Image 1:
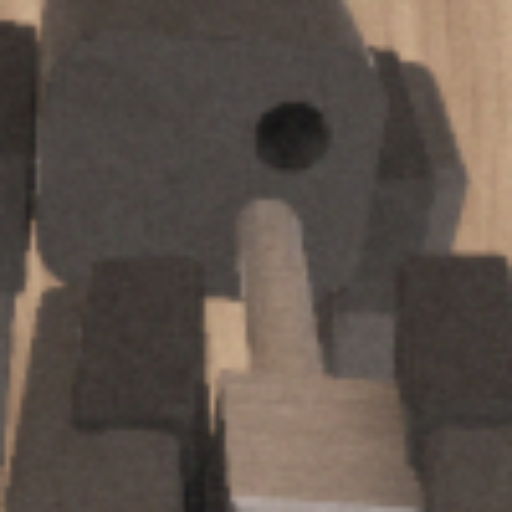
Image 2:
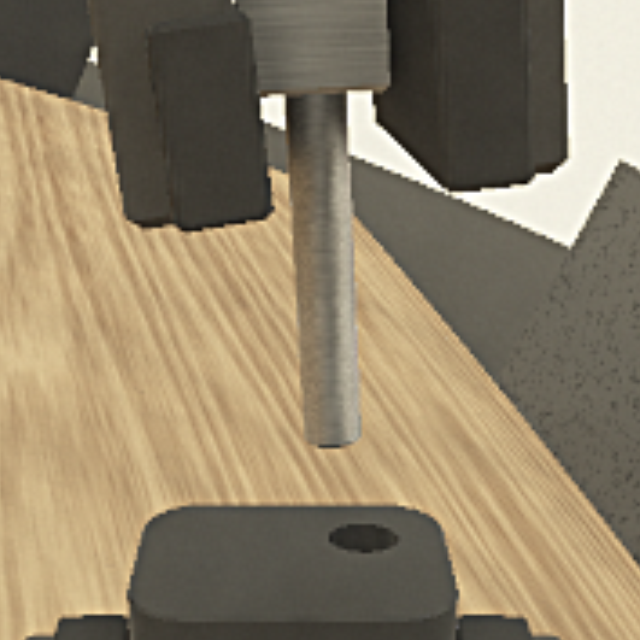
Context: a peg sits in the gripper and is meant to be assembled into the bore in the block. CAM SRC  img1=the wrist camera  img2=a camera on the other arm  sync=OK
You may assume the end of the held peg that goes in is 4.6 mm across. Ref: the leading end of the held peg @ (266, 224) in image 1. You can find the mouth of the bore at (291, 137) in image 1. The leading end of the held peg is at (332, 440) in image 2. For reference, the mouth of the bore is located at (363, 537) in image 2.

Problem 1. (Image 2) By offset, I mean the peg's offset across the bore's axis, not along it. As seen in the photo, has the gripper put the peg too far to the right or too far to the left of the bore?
It has put it too far to the left.

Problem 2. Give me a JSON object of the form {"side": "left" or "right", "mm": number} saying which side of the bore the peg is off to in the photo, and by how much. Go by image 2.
{"side": "left", "mm": 2.7}

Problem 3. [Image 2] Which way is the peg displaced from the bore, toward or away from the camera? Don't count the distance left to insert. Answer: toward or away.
toward
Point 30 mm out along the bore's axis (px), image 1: (354, 337)
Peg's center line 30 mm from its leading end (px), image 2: (313, 65)
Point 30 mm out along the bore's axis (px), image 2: (371, 187)
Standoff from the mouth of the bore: 9.8 mm
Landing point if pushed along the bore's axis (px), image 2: (331, 550)
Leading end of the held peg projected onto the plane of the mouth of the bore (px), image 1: (251, 166)

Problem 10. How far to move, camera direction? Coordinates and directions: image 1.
1.4 mm toward the camera.

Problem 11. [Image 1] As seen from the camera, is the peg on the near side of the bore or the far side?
far

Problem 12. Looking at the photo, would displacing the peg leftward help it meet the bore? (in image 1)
No

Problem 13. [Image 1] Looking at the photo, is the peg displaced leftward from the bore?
Yes
